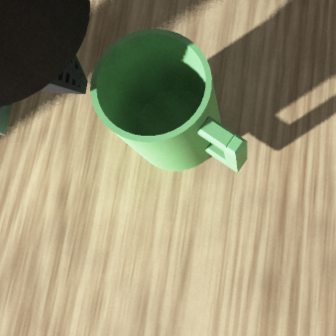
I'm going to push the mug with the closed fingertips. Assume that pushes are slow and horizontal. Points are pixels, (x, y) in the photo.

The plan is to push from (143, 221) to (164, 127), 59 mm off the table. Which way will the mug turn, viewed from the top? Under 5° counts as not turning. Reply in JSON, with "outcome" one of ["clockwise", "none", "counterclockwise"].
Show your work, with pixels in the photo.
In the photo, it goes mostly up.
The center of mass is at (175, 117). Projected to the push's height, it's at (168, 104).
The push's line passes through the center of mass.
Pushing up, through the center of mass, slides it with almost no turn.
Answer: {"outcome": "none"}
